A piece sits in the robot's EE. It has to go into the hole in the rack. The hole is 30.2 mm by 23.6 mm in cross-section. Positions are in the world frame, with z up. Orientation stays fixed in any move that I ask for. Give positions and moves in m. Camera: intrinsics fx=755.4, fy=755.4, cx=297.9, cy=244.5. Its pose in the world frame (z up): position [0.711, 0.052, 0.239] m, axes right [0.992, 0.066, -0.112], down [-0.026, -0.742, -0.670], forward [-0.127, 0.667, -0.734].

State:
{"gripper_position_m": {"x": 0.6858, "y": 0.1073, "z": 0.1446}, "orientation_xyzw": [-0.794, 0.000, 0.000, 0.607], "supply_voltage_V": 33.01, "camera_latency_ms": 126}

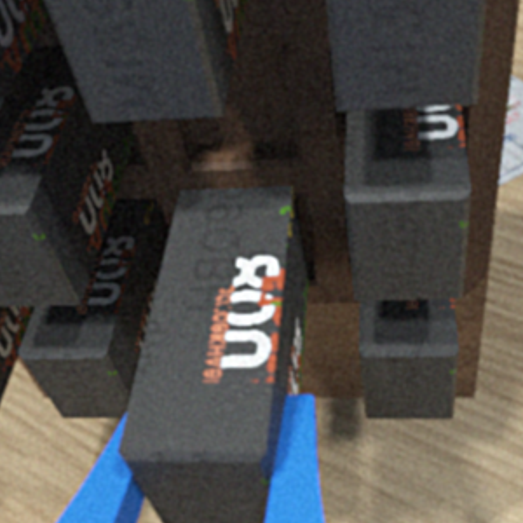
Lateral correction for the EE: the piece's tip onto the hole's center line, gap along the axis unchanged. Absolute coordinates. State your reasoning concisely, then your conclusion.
Now at {"x": 0.6858, "y": 0.1073, "z": 0.1446}
Move by {"x": -0.0066, "y": 0.0000, "z": 0.0040}
x: 0.6858 - 0.0066 = 0.6792
y: 0.1073 + 0.0000 = 0.1073
z: 0.1446 + 0.0040 = 0.1486
So: {"x": 0.6792, "y": 0.1073, "z": 0.1486}

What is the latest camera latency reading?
126 ms
